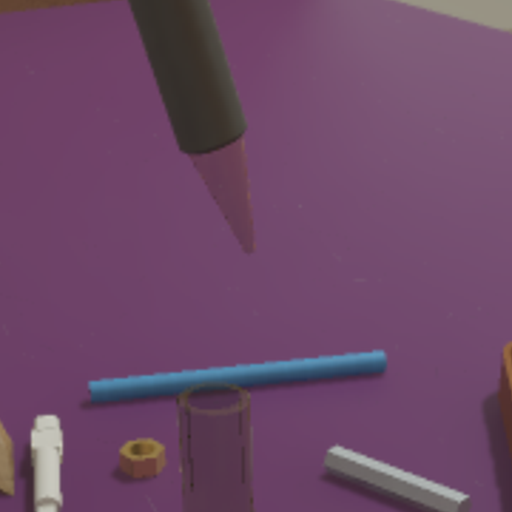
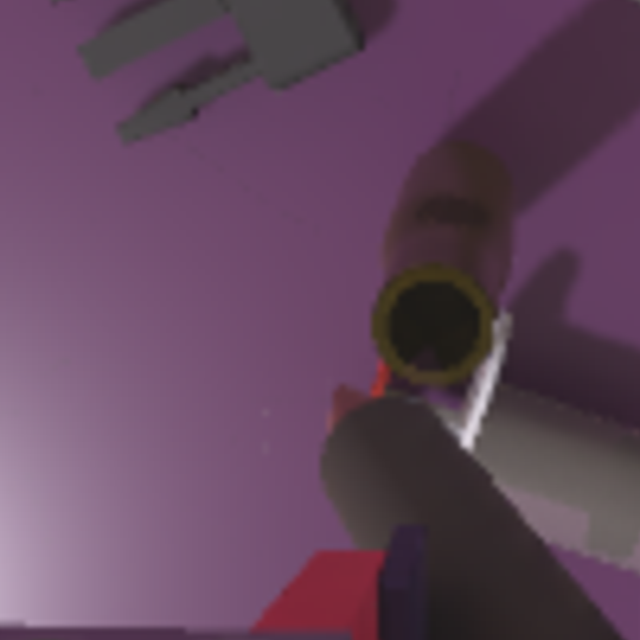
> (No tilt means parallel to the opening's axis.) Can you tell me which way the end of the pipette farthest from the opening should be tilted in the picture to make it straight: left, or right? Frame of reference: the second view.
Left
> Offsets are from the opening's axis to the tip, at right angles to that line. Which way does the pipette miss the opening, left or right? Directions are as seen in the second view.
left
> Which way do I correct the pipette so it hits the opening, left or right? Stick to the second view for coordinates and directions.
right
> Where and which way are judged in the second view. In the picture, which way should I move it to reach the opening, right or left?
right
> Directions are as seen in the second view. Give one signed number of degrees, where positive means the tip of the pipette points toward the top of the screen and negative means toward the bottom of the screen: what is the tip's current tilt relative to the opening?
2
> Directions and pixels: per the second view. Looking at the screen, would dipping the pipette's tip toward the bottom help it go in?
Yes
